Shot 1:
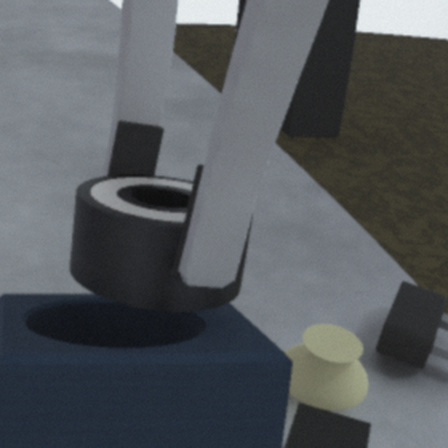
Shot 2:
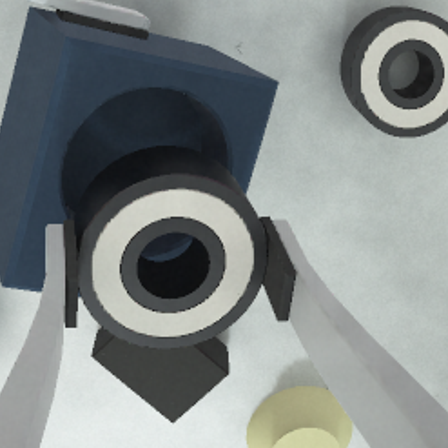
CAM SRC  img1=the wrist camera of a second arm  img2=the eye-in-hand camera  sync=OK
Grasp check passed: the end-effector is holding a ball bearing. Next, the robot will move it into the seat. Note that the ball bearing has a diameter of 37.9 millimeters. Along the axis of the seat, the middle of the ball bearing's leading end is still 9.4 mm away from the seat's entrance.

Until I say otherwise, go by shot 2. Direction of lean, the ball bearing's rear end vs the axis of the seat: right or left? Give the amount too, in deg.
left, 11°
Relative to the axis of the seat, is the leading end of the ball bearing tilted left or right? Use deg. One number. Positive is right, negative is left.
11
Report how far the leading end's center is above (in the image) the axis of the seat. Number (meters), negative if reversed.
-0.009
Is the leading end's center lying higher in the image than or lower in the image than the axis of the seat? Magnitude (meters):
lower, 0.009 m
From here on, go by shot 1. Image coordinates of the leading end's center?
[155, 274]
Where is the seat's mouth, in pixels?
[114, 320]
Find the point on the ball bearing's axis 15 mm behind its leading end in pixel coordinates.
[163, 208]
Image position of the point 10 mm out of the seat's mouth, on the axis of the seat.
[115, 274]
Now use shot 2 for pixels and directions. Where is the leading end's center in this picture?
[161, 230]
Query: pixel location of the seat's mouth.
[148, 174]
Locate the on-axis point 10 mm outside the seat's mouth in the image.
[162, 189]
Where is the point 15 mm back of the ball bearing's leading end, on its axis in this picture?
[171, 260]
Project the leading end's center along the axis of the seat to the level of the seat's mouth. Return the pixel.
[148, 214]
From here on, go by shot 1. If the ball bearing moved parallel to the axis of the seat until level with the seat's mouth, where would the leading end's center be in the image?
[153, 316]
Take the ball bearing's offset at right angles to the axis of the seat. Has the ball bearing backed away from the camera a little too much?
Yes
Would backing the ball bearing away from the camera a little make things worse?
Yes
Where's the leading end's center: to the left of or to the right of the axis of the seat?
right
